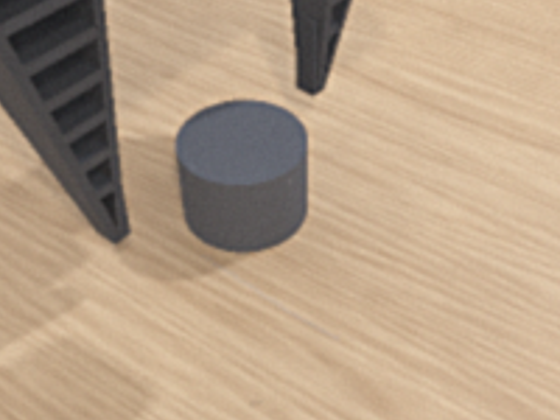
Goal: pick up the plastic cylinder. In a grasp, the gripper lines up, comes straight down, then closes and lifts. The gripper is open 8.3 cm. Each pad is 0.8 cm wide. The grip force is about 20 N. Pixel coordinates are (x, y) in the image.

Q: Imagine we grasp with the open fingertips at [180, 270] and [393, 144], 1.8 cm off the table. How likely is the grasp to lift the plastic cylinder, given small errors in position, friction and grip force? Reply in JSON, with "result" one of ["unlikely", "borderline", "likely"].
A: {"result": "unlikely"}
